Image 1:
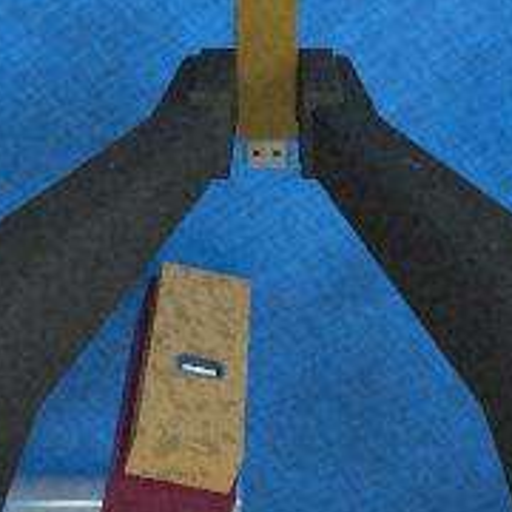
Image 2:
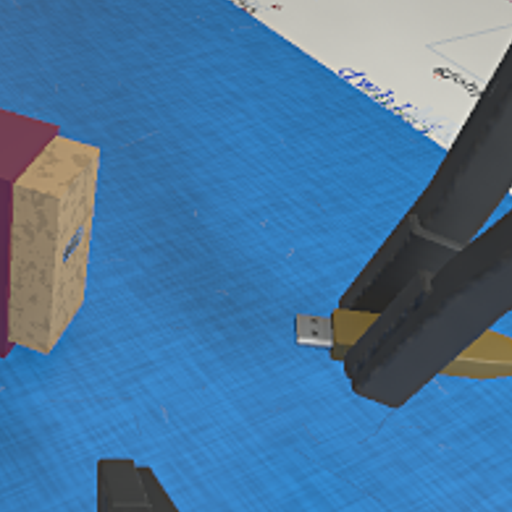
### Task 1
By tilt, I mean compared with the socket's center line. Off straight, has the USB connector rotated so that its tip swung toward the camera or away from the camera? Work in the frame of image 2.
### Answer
Toward the camera
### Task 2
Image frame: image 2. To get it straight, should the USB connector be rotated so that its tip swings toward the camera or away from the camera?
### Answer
Away from the camera
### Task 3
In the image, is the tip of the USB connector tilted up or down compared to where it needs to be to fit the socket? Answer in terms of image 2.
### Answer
down
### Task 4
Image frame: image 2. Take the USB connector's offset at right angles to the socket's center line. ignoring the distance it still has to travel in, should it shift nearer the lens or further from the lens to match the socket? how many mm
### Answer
nearer the lens, 2.6 mm
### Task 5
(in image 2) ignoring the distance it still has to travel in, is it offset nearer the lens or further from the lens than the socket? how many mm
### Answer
further from the lens, 2.6 mm
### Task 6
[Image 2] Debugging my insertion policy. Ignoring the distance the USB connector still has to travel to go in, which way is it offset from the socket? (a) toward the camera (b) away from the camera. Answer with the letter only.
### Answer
b
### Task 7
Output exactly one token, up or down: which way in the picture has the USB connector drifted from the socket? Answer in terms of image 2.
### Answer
down
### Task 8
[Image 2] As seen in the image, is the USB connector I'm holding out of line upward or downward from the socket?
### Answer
downward
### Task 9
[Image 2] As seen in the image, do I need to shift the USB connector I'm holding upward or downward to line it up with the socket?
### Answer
upward
